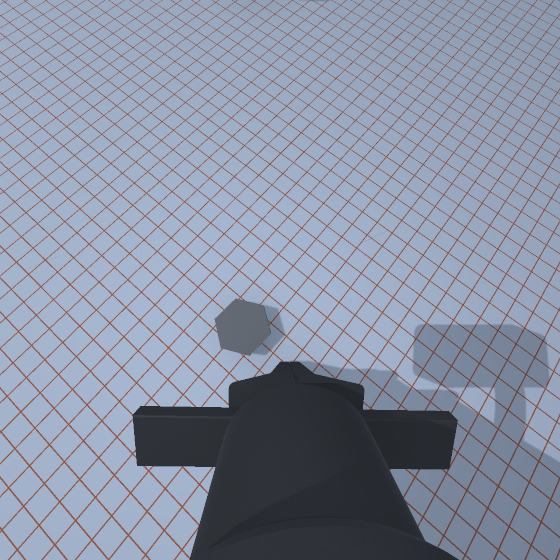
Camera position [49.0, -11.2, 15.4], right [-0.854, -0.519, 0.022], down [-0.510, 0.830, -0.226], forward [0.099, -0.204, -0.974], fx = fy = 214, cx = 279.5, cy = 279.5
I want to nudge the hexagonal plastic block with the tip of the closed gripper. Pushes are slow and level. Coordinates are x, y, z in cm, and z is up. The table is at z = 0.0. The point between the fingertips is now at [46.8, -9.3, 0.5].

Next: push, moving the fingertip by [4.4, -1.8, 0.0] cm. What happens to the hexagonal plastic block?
It slides, and turns counterclockwise by about 40° (seen from above).
